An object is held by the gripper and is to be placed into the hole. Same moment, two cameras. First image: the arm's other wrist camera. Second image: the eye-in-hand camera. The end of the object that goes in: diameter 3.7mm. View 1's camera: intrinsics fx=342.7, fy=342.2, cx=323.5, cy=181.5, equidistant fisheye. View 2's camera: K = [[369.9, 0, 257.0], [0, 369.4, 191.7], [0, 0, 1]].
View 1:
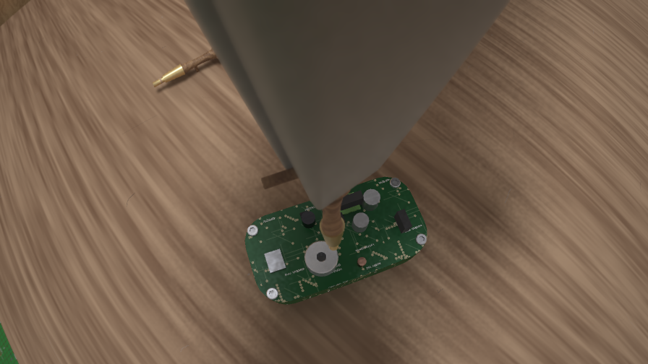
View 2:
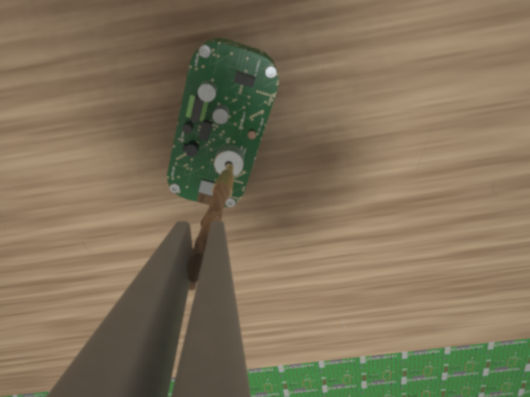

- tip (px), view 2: (229, 167)
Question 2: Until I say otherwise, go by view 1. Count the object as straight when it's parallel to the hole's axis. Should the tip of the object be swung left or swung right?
It should be swung left.
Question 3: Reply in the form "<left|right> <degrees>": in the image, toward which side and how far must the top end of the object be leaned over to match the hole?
right 2.5
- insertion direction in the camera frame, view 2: [0.00, -0.48, 0.88]
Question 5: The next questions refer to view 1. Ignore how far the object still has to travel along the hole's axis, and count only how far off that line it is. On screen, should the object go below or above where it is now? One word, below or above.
below
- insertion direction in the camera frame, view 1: [0.00, 0.41, 0.91]
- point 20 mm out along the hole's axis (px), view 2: (225, 184)
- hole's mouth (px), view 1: (321, 256)
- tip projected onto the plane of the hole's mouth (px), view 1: (332, 253)
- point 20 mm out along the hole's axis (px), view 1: (321, 245)
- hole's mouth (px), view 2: (228, 164)
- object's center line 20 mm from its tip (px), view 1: (332, 227)
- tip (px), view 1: (333, 246)
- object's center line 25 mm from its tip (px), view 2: (220, 194)
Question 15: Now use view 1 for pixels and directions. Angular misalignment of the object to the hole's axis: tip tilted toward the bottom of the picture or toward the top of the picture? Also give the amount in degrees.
3.5 degrees down
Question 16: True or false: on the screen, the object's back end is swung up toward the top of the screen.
True
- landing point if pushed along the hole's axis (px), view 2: (231, 156)
